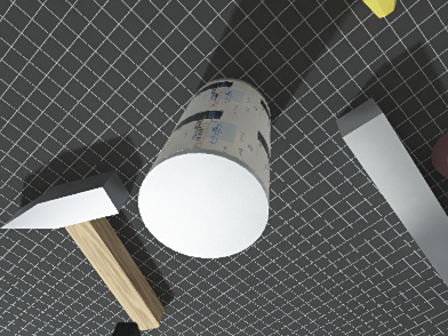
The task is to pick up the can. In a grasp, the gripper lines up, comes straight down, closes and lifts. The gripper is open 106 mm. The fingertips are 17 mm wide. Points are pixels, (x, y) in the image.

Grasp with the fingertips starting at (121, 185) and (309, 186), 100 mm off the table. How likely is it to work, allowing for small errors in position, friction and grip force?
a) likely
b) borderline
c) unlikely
a
